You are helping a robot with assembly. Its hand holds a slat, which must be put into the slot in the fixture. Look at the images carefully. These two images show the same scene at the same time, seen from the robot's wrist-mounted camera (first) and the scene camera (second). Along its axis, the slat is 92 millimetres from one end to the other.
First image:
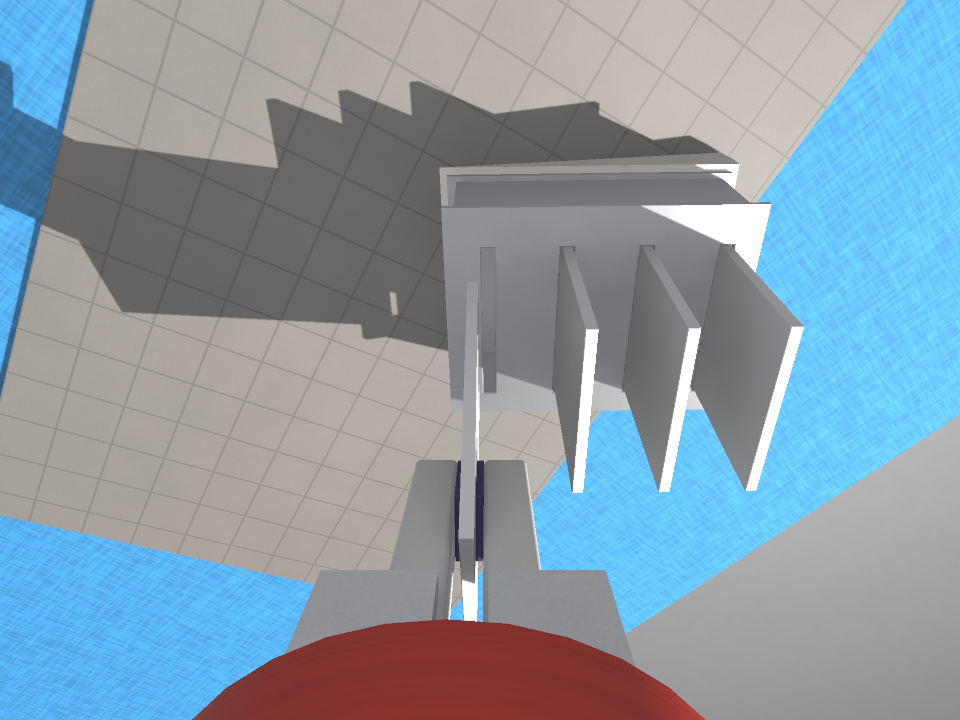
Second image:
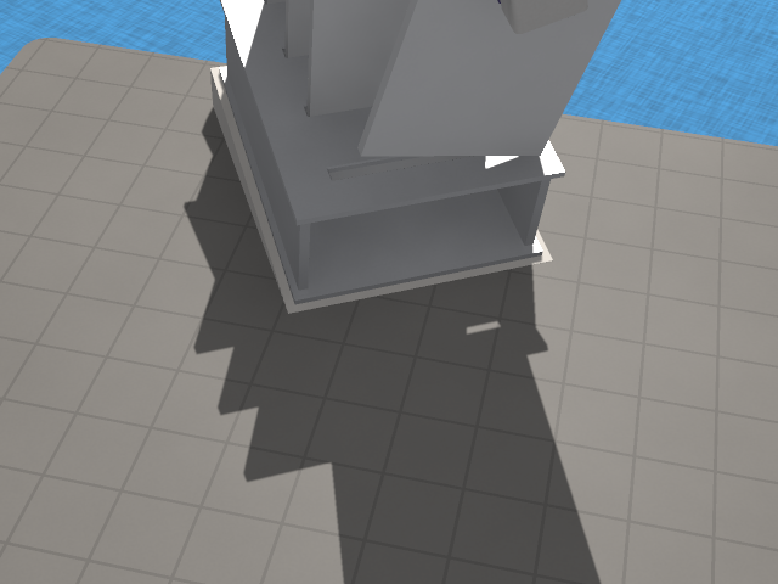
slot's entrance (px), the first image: (488, 325)
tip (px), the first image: (474, 347)
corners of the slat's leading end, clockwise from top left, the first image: (467, 281), (478, 281), (479, 401), (470, 401)
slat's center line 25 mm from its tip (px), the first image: (472, 399)
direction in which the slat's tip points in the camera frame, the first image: [0.00, -0.70, 0.72]
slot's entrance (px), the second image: (426, 157)
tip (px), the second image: (451, 152)
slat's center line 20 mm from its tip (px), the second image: (474, 100)
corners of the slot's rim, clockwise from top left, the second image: (328, 168), (516, 135), (522, 146), (332, 179)
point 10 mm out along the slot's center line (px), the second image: (430, 132)
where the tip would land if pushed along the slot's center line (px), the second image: (449, 167)
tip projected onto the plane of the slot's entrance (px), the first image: (474, 338)
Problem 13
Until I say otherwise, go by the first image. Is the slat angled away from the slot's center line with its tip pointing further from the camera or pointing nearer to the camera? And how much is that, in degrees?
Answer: 12° nearer
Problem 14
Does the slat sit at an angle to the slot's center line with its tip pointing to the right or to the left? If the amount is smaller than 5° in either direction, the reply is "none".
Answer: none
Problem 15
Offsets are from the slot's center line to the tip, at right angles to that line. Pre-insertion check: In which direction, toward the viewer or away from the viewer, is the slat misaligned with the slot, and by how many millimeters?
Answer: Away from the viewer, 5.2 mm
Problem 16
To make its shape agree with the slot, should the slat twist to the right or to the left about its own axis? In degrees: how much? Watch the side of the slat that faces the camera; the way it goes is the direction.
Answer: 1° left
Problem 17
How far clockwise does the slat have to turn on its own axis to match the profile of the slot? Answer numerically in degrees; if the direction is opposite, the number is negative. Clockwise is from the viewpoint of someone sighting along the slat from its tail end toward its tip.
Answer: -1
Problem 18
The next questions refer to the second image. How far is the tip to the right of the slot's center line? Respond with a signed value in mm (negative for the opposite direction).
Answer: 6.9
